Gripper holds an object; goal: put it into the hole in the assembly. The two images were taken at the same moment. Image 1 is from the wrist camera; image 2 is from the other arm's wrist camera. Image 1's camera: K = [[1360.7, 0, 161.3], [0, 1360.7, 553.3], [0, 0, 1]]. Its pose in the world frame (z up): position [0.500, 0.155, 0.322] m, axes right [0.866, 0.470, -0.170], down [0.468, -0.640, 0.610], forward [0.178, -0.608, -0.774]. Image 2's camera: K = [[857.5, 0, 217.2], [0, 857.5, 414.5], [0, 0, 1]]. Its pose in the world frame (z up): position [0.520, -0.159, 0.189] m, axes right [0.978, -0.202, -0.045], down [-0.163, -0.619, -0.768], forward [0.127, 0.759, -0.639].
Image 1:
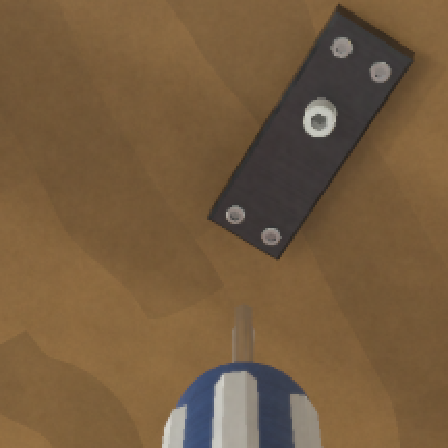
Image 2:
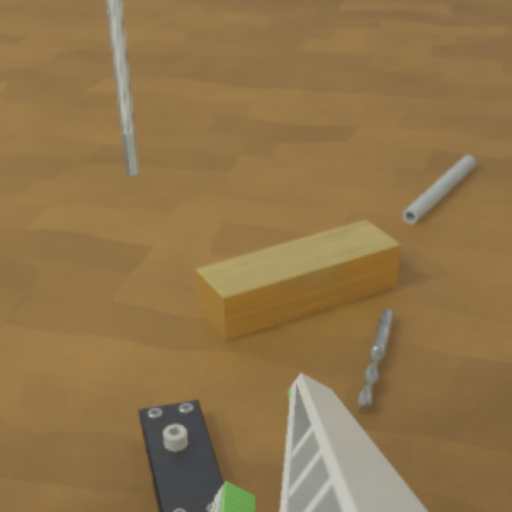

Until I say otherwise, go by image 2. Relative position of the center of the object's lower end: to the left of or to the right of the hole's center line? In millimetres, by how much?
3.7 mm left
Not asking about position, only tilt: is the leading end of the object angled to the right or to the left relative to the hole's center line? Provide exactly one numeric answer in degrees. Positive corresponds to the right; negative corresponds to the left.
0
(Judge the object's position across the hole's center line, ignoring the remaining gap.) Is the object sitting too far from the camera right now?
No
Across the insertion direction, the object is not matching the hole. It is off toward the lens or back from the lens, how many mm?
Toward the lens, 5.9 mm.
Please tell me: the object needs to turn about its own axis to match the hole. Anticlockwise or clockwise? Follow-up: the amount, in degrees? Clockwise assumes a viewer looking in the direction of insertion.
Unclear from this view: somewhere between 12° clockwise and 21° anticlockwise. A closer look or another angle would help.
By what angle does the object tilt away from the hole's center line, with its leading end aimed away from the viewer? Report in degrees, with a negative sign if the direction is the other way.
-12
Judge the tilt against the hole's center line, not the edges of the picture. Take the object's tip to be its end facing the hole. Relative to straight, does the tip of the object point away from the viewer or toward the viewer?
toward
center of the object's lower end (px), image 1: [243, 311]
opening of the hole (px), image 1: [319, 122]
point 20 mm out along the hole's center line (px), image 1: [311, 155]
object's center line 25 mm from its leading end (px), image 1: [243, 359]
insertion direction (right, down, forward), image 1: [0.17, -0.61, 0.77]
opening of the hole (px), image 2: [174, 431]
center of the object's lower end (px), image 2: [133, 175]
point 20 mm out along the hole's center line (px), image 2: [169, 380]
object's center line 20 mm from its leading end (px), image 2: [123, 88]
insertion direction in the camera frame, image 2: [0.04, 0.77, 0.64]
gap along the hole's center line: 88.1 mm
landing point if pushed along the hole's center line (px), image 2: [164, 444]
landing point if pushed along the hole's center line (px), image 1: [290, 132]
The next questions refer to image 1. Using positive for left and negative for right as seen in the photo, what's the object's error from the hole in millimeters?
+5.8 mm
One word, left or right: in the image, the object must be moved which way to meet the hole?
right
